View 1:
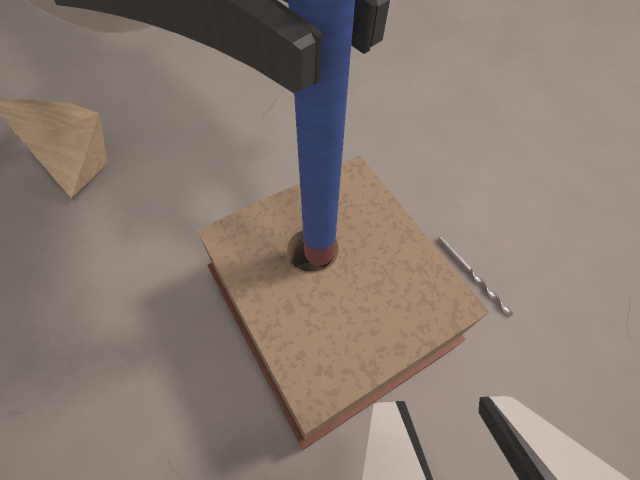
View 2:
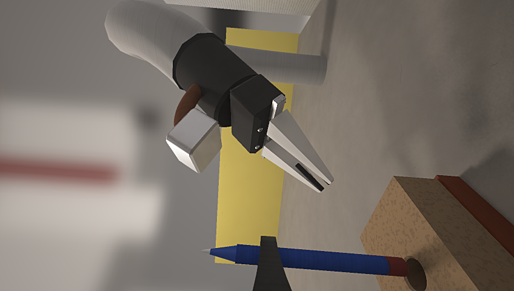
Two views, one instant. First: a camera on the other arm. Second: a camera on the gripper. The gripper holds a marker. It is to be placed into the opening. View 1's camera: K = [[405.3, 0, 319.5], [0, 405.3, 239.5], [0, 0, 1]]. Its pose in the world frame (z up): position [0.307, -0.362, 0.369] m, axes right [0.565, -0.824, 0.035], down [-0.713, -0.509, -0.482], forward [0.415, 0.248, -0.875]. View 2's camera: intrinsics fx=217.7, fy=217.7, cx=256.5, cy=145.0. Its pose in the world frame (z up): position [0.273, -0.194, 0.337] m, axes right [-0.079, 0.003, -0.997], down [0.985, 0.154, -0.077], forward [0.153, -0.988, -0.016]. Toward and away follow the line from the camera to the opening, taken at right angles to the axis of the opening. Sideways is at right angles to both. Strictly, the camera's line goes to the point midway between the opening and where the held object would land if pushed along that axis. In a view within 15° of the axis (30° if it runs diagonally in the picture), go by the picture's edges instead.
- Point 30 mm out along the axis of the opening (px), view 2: (367, 271)
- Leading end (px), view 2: (403, 267)
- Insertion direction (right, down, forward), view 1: [-0.03, 0.48, 0.88]
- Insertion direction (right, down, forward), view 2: [1.00, 0.08, 0.02]
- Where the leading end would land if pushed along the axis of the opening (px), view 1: (319, 256)
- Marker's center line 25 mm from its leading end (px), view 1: (319, 218)
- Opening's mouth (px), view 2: (413, 274)
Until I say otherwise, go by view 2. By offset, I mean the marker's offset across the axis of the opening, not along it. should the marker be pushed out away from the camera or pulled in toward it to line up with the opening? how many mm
pulled in toward the camera, 3.1 mm
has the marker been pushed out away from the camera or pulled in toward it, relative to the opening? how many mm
pushed out away from the camera, 3.1 mm
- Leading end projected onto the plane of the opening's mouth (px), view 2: (408, 267)
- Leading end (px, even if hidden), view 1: (319, 252)
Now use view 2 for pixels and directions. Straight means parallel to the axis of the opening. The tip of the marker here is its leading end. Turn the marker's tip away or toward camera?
toward
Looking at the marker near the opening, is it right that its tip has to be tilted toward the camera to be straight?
Yes
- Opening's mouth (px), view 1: (310, 248)
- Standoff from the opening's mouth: 3.6 mm
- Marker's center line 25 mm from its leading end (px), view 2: (367, 264)
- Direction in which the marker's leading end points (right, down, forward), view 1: [0.00, 0.47, 0.88]
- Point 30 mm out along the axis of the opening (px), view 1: (312, 206)
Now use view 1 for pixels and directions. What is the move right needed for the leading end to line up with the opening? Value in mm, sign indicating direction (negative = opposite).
-3.4
